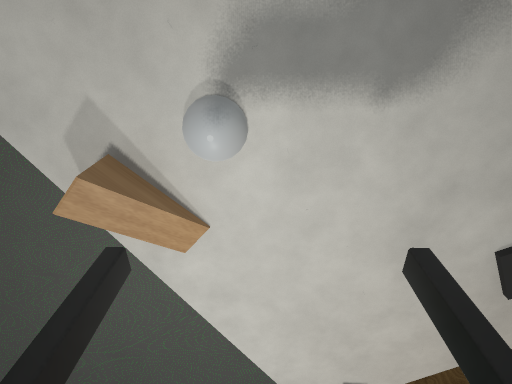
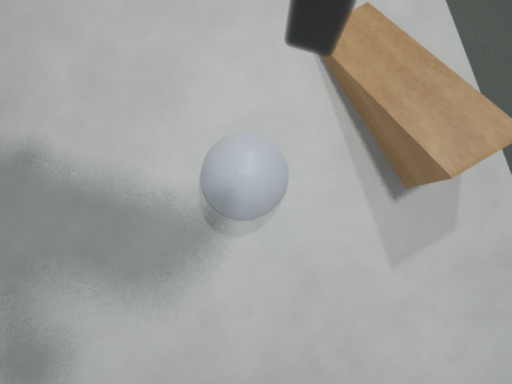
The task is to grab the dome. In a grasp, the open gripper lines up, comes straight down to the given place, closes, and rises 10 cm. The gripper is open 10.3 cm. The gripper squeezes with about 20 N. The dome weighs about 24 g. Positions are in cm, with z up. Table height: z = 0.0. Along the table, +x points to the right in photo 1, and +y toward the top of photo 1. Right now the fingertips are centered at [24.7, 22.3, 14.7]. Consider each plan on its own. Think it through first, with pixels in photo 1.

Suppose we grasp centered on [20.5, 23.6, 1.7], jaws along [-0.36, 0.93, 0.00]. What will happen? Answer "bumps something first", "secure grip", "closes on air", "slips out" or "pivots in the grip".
Open fingertips: [178, 60] and [236, 186]
Their height above the table: 1.7 cm
Way in: clear.
The fingers overlap it by 1.0 cm from their tips.
They meet a corner or a slope.
That's too steep for friction to hold.
Answer: slips out

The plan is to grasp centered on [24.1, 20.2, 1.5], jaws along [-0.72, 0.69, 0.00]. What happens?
Open fingertips: [208, 127] and [298, 208]
Their height above the table: 1.5 cm
Way in: a finger hits the dome at [202, 131].
Answer: A finger hits the dome on the way in.

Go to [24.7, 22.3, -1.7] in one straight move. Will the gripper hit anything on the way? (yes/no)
Path of the gripper's tip: [264, 257] to [264, 134]
Height above the table: 14.7 cm to -1.7 cm
After 12.6 cm, a finger hits the dome at [195, 144].
Answer: yes

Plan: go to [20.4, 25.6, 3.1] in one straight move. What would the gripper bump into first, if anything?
Path of the gripper's tip: [264, 257] to [203, 107]
Height above the table: 14.7 cm to 3.1 cm
Nothing is in the way.
Answer: Nothing

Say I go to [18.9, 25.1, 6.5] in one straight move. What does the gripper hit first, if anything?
Path of the gripper's tip: [264, 257] to [167, 126]
Height above the table: 14.7 cm to 6.5 cm
Nothing is in the way.
Answer: Nothing
